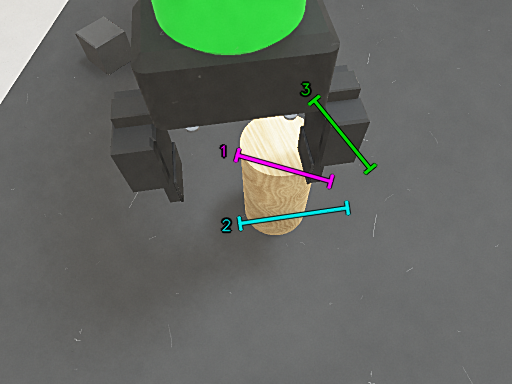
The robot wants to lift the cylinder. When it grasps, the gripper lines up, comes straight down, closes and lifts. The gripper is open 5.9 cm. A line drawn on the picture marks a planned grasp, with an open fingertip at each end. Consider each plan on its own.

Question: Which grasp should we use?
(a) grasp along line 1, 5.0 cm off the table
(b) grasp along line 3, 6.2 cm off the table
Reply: (a)
